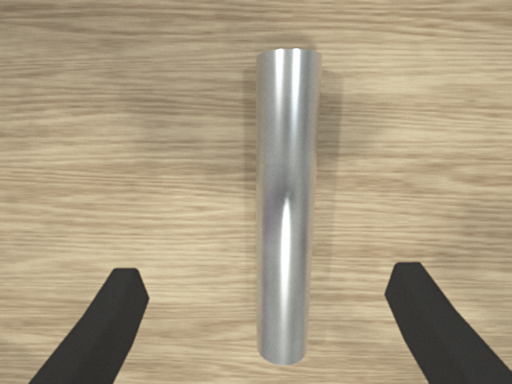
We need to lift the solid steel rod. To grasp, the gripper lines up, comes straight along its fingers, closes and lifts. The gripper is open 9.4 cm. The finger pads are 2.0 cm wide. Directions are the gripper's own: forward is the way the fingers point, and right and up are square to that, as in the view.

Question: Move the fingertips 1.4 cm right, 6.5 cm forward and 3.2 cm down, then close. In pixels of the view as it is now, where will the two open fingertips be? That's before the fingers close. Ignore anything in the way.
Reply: (211, 232) and (359, 228)

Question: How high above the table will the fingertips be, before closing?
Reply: 3.1 cm

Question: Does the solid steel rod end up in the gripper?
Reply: No

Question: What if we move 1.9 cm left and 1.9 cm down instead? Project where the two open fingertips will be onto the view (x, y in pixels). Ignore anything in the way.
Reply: (111, 314) and (331, 310)

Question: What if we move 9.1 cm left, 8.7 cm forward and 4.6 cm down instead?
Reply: (77, 229) and (203, 226)
